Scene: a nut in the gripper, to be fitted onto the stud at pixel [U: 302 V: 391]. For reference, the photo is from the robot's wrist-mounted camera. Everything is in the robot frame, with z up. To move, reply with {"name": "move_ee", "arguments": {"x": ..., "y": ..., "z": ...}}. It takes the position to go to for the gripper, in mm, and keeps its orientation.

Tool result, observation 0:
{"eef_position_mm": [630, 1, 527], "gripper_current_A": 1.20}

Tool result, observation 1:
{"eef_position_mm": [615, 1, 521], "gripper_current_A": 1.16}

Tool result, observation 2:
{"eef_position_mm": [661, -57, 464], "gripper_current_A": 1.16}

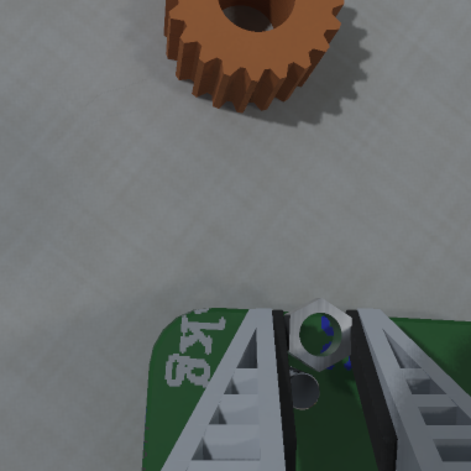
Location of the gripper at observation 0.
[630, 1, 527]

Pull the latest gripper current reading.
1.16 A
